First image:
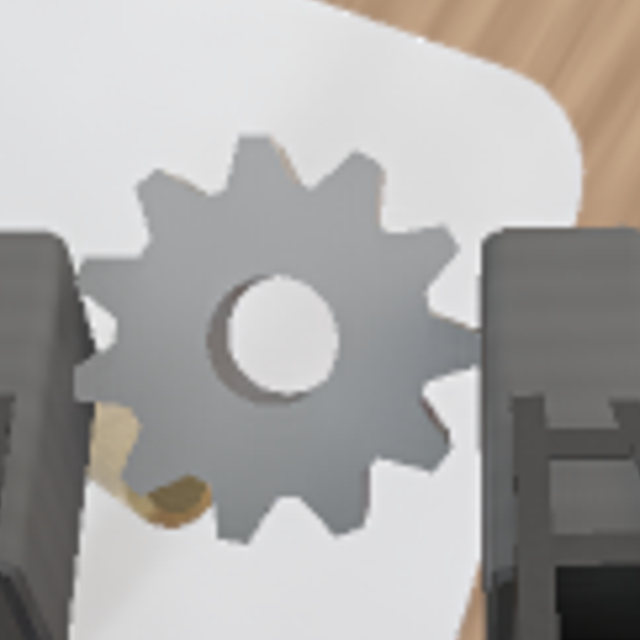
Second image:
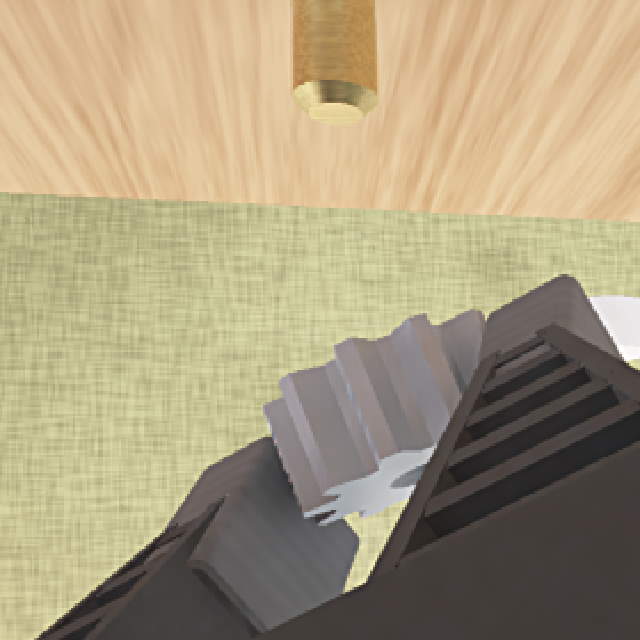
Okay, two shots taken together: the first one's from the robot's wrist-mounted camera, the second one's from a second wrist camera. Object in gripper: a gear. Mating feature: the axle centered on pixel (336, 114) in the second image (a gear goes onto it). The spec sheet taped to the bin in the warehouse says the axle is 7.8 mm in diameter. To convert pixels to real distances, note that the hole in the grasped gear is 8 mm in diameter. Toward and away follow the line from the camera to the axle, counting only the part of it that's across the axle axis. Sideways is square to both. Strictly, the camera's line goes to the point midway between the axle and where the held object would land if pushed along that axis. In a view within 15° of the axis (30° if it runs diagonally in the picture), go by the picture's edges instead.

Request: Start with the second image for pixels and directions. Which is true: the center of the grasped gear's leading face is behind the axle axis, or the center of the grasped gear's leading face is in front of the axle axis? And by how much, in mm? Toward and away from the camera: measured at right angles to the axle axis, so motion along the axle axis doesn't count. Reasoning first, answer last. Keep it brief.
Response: The second image: leading end at [385, 370], axle at [336, 114]
The first image: leading end at [287, 334], axle at [176, 483]
Let g be the gap along the axis, d the offset away from the second image's camera, and s the offset to the right in the second image
s ≈ 4.2 mm
In the second image it looks 25.0 mm out along the axis: 0.91 g + 0.4 d - 0.01 s = 25.0
In the first image it looks -12.5 mm across the axis (down is positive): -1.0 d + 0.07 s = -12.5
Solving: g = 21.9 mm, d = 12.8 mm
So: Behind, 12.8 mm

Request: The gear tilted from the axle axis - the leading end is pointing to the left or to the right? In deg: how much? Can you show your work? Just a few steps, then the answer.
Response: Leading end at [385, 370]
10 mm back along its center line: [421, 457]
If it were straight, that would be at [387, 466]
The difference has a component of 33.6 px to the right
At about 10.0 px/mm, that's 33.6 / 10.0 = 3.4 mm
Its tail end leans asin(3.4 / 10) = 20° that way, so its leading end points to the left
So: Left, 20°

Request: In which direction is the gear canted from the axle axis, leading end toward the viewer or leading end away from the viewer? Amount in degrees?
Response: Away, 9°
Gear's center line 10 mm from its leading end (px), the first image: [274, 339]
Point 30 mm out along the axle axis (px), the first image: [287, 550]
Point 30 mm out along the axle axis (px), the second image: [341, 437]
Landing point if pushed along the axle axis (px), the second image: [380, 167]
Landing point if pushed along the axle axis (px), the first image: [207, 316]
